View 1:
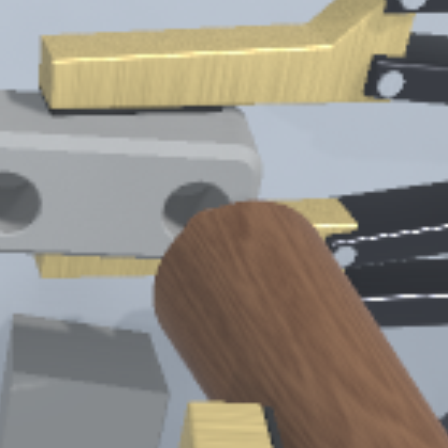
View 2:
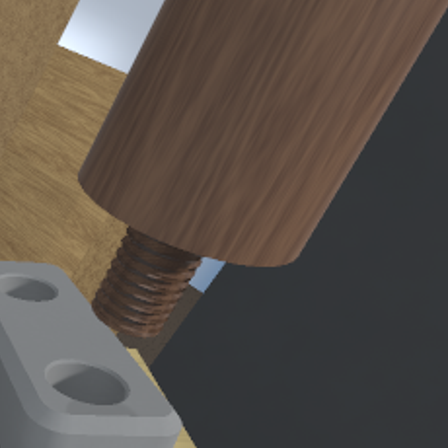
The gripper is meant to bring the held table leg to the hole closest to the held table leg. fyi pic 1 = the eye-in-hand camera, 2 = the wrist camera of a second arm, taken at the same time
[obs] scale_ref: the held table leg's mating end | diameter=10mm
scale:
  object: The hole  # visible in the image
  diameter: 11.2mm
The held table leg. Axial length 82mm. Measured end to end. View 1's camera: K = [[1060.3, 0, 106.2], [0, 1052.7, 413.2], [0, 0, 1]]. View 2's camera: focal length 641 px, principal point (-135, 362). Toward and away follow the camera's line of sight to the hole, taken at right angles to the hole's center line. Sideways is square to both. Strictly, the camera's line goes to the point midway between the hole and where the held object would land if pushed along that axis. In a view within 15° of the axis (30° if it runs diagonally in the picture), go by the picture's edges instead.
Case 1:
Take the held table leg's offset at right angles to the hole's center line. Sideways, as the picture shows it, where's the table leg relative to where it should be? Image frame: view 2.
Too far right
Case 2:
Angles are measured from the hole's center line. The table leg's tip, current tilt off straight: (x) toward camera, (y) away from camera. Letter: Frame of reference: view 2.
y
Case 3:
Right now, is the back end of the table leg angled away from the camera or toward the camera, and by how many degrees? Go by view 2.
Toward the camera, 4.1 degrees
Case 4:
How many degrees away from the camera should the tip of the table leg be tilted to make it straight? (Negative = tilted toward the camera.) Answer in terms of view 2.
-4.1°
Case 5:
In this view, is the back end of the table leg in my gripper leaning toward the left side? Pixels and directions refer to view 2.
No
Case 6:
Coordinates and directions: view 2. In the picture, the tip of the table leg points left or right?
left
